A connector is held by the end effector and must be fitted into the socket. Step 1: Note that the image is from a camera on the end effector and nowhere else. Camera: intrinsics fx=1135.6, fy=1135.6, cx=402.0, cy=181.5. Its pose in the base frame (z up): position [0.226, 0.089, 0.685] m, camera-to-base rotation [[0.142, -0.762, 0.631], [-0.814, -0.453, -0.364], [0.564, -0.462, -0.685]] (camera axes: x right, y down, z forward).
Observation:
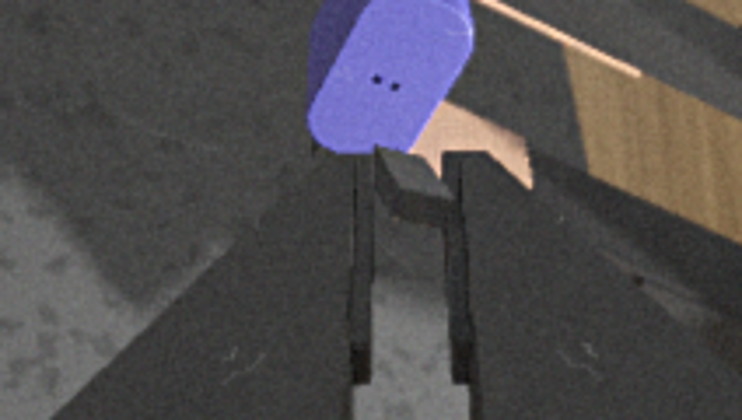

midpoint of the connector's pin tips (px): [386, 149]
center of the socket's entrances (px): [385, 83]
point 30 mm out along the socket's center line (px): [393, 223]
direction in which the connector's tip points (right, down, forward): [-0.17, -0.28, 0.95]
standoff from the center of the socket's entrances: 12.0 mm
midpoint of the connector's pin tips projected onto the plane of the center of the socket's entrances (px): [383, 99]
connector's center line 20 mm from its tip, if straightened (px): [391, 251]

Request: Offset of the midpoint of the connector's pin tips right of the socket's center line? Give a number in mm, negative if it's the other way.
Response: -0.4

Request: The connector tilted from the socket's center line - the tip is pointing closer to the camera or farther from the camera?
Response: farther

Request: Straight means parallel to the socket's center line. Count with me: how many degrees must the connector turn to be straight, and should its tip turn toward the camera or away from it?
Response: 19 degrees, toward the camera.

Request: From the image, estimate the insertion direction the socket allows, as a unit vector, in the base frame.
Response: [0.95, 0.00, -0.32]

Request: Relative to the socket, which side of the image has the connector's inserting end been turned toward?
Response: Left

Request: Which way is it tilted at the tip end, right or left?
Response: left

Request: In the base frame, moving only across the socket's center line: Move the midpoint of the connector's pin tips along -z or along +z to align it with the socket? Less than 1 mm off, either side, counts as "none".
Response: +z

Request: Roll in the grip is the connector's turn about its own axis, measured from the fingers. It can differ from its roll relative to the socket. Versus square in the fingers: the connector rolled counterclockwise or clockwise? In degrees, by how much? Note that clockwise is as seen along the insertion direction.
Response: Can't tell exactly from this view: somewhere between 32° clockwise and 6° counterclockwise. A closer look or another angle would help.

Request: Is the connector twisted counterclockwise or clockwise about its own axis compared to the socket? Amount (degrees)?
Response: Unclear from this view: probably between 21° clockwise and 16° counterclockwise. A closer look or another angle would help.

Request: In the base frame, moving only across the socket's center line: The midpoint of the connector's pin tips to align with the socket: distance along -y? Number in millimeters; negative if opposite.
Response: -1.1

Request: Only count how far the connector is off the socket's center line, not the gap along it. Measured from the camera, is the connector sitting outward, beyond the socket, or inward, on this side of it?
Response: Outward

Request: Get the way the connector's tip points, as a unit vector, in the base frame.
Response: [0.78, -0.08, -0.61]
